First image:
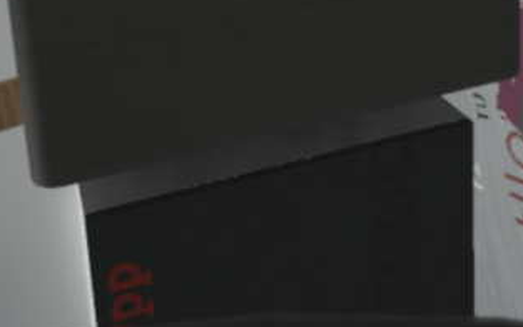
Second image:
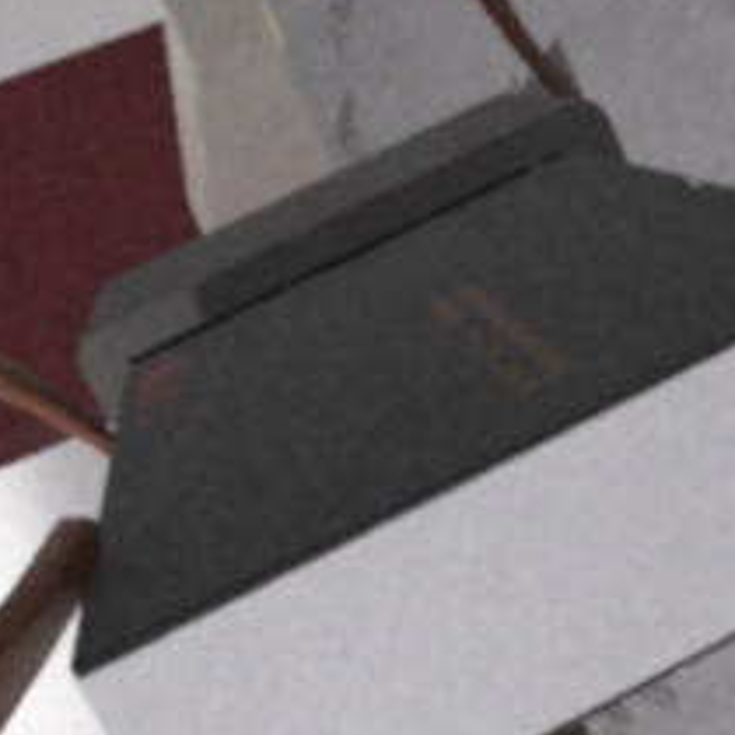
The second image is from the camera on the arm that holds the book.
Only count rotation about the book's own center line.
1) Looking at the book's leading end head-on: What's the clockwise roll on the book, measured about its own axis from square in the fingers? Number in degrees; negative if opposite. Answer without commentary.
22
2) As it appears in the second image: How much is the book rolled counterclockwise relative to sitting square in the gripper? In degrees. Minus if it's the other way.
22
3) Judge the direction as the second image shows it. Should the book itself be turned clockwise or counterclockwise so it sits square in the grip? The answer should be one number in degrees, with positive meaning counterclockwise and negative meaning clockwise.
-22
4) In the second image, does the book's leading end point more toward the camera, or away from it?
Away
